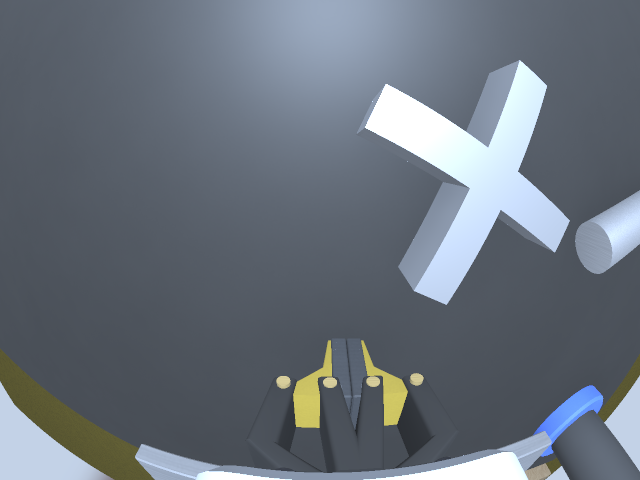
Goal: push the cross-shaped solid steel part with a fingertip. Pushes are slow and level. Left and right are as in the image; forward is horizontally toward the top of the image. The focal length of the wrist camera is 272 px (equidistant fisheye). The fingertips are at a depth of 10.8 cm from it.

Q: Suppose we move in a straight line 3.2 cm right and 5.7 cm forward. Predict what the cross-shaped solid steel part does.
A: It slides along with almost no turn.

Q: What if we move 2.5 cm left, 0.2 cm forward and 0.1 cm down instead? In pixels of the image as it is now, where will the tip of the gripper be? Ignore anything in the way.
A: (287, 352)
